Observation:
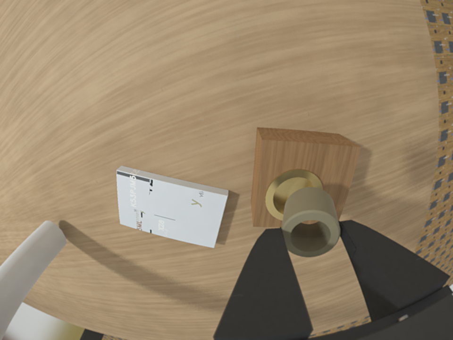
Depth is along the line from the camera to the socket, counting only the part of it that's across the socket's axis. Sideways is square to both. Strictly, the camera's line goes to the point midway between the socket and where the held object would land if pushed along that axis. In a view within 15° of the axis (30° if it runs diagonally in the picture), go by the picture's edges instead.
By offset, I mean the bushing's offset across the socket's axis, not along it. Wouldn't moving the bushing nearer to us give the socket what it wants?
No

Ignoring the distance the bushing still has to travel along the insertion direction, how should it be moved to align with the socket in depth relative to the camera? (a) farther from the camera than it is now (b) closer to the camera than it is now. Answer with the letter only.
a

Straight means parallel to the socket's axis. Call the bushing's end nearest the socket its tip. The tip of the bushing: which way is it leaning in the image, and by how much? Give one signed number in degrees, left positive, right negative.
-12°

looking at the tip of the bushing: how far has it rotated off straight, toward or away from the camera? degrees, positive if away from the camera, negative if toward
+10°

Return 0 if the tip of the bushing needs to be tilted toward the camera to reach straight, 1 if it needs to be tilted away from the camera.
0

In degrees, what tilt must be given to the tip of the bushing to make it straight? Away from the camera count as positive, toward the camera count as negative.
-10°

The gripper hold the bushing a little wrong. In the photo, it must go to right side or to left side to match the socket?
Left side

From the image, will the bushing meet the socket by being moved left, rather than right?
Yes

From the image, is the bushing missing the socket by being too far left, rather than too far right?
No
